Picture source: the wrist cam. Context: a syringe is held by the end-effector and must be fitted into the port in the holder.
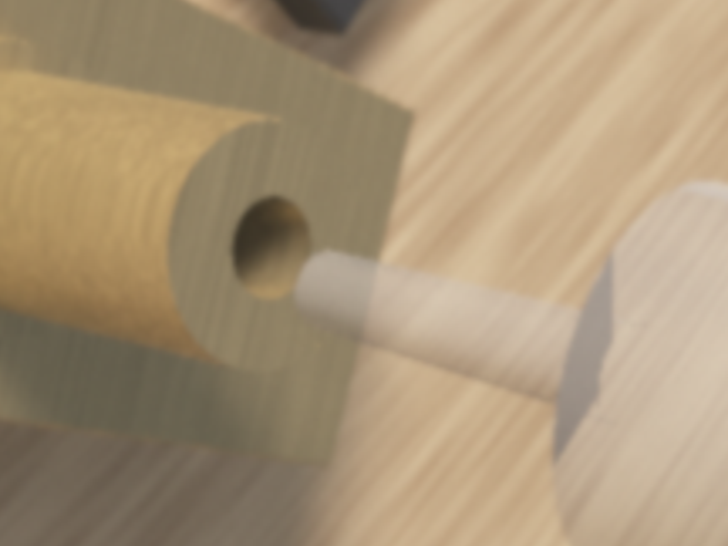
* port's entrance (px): (272, 247)
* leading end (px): (324, 289)
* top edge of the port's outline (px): (282, 196)
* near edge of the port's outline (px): (232, 238)
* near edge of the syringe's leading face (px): (296, 284)
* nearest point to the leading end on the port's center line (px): (397, 274)
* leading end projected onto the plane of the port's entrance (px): (194, 260)
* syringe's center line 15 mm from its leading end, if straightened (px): (538, 338)

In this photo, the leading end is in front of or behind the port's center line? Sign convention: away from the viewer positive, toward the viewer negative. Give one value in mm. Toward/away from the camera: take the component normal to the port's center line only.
-5.8

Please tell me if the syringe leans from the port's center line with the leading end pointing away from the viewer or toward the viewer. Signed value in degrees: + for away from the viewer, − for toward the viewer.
-1

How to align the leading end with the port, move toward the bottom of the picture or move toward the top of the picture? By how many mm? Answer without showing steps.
1.8 mm up

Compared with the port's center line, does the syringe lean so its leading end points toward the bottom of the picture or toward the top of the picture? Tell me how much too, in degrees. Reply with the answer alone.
2 degrees up
